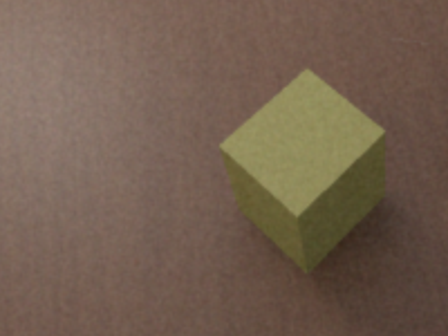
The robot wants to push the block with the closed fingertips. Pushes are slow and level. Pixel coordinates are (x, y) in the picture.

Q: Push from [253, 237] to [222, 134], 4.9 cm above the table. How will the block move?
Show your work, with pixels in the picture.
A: In the picture, it goes mostly up.
The center of mass is at [307, 172]. Projected to the push's height, it's at [303, 147].
The push's line passes left of the center of mass.
Pushing up, left of the center of mass, turns it clockwise.
Answer: It slides, and turns clockwise by about 20° (seen from above).
